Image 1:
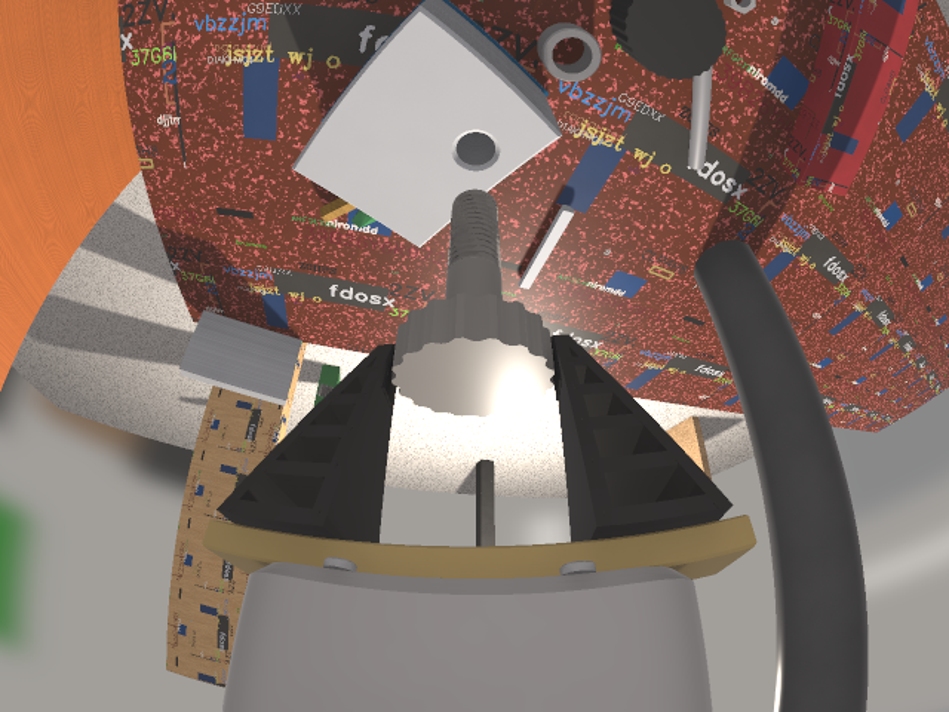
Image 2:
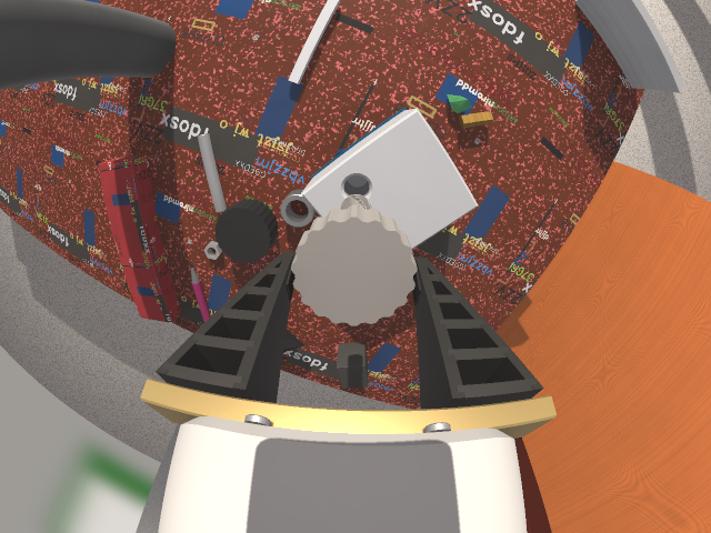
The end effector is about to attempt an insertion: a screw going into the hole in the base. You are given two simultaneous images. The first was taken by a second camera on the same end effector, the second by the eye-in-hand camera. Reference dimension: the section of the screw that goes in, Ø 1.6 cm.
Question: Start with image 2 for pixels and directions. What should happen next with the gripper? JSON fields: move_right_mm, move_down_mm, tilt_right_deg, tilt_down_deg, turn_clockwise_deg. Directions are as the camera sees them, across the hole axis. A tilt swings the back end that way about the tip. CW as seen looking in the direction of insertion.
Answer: {"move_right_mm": -0.3, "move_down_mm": 0.0, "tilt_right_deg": 0, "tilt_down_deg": 0, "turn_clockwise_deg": 0}
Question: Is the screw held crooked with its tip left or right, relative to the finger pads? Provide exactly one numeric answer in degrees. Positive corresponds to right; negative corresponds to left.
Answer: -0.3
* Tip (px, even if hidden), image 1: [474, 206]
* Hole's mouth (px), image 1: [475, 151]
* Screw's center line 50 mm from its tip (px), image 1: [473, 320]
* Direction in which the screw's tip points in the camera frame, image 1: [0.01, -0.85, 0.53]
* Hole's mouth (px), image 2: [356, 188]
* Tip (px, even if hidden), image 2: [356, 208]
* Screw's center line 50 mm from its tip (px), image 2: [354, 250]
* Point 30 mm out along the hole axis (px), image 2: [356, 201]
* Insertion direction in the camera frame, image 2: [0.02, -0.49, 0.87]
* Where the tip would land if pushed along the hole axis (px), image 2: [357, 188]
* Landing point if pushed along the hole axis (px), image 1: [475, 151]
